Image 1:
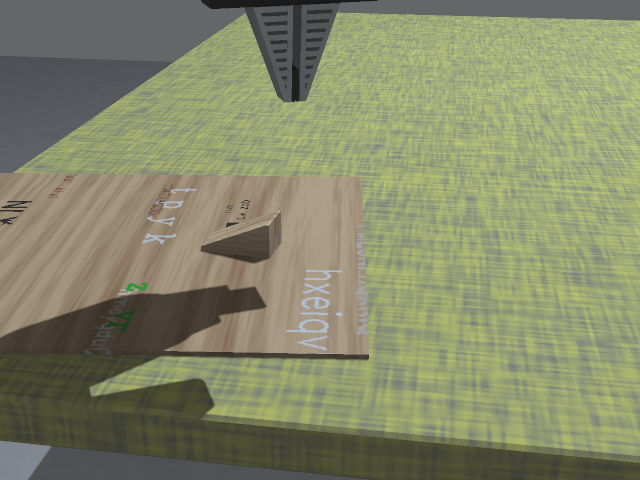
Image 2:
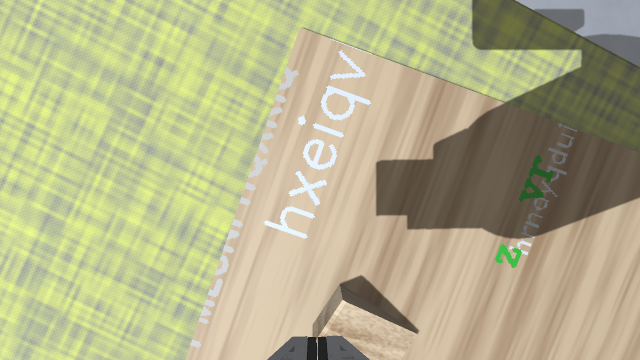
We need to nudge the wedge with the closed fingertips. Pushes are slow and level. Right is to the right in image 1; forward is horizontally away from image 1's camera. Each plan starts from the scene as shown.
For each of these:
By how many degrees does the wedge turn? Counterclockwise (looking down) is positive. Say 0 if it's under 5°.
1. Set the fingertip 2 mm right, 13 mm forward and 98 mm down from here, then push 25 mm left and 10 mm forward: 0
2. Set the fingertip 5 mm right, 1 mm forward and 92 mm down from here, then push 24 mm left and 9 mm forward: -23
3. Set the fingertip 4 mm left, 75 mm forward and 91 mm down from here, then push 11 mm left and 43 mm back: -25
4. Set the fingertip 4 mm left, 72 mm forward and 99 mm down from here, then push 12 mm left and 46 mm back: -38
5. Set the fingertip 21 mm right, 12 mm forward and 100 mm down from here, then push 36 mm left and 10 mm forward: 0
